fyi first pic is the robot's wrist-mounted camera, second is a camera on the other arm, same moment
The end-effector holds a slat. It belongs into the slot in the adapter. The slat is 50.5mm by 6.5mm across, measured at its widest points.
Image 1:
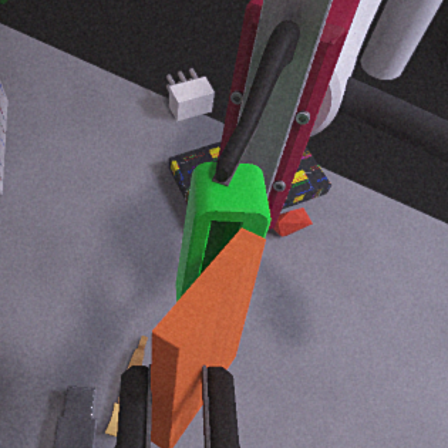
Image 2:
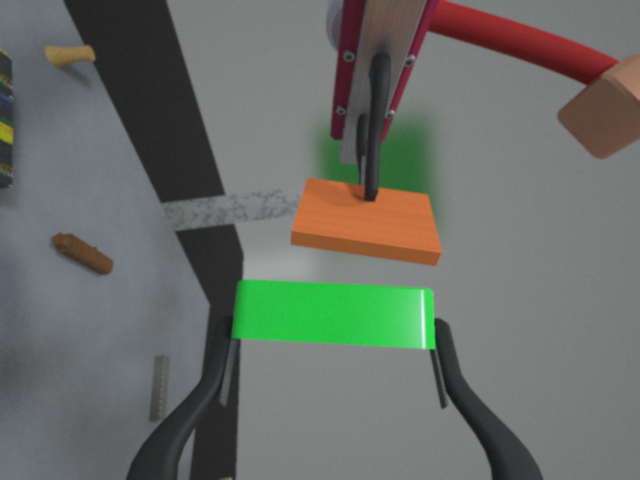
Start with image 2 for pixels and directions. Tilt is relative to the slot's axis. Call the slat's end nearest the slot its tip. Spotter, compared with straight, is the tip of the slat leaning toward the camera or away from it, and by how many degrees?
Toward the camera, 35°

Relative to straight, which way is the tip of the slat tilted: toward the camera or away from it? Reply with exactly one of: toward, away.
toward

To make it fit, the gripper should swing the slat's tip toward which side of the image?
Right

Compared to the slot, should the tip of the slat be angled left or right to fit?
Right.

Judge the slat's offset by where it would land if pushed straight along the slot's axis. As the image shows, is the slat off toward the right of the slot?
Yes

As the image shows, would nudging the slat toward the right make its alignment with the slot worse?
Yes

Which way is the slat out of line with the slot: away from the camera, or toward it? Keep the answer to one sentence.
It is out of line toward the camera.

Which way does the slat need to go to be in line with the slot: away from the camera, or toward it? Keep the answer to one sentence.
It needs to go away from the camera.

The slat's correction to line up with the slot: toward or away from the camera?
Away
